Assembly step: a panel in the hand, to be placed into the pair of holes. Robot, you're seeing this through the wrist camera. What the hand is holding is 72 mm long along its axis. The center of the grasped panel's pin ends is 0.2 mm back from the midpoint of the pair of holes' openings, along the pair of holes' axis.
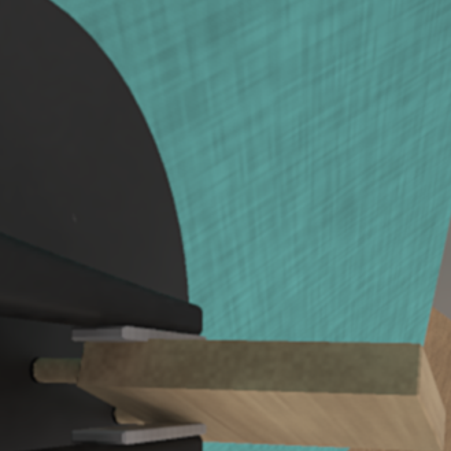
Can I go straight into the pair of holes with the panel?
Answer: Yes. It's lined up and straight, so guide it straight in.

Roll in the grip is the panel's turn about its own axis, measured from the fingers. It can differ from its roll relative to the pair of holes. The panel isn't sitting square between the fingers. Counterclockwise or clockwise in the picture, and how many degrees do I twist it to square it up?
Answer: Counterclockwise, 17°

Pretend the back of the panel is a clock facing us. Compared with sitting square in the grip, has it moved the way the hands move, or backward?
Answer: It has moved the way the hands move, 17°.

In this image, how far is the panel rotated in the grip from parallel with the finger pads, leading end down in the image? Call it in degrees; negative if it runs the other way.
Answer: -2

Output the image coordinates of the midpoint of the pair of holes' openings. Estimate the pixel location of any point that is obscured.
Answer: (80,393)

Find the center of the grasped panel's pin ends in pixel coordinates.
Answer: (82,393)

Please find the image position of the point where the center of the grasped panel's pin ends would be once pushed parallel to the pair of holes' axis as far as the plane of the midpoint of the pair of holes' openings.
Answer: (81,393)
